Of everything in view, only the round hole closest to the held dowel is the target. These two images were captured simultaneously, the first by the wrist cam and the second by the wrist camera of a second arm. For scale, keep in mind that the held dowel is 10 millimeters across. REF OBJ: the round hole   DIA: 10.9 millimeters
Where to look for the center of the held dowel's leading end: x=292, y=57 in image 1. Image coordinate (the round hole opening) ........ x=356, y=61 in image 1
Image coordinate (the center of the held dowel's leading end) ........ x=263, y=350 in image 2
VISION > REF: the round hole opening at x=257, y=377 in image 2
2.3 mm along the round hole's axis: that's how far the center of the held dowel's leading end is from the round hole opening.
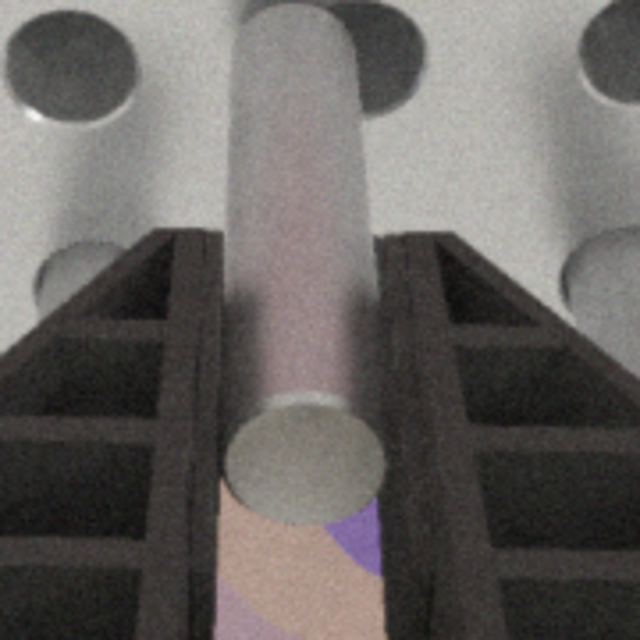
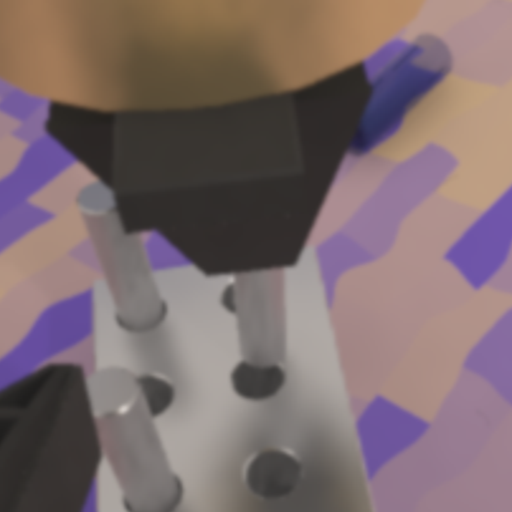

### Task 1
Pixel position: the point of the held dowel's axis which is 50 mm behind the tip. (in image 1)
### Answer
x=305, y=465

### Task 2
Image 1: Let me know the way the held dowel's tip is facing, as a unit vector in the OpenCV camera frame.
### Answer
[0.05, -0.54, 0.84]

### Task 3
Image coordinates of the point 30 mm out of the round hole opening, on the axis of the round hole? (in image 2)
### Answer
x=239, y=282

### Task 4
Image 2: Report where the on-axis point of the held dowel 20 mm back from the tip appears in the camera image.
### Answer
x=259, y=287

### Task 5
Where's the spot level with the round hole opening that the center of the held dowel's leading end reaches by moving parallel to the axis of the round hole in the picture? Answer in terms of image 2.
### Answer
x=264, y=356

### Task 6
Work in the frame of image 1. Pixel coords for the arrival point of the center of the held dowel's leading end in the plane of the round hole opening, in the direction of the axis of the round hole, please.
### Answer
x=292, y=42

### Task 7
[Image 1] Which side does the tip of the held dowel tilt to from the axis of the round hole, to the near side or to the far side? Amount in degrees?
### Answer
Far side, 4°

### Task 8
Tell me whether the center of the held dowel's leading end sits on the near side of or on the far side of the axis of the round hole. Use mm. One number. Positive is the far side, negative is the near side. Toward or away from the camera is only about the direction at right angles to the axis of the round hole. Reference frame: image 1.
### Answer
-2

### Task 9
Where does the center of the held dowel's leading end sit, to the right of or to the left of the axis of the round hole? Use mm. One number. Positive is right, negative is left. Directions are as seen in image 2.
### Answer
2

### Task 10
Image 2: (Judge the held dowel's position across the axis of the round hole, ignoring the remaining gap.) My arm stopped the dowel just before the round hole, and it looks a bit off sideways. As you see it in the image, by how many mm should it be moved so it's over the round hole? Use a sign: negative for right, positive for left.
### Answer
+2 mm
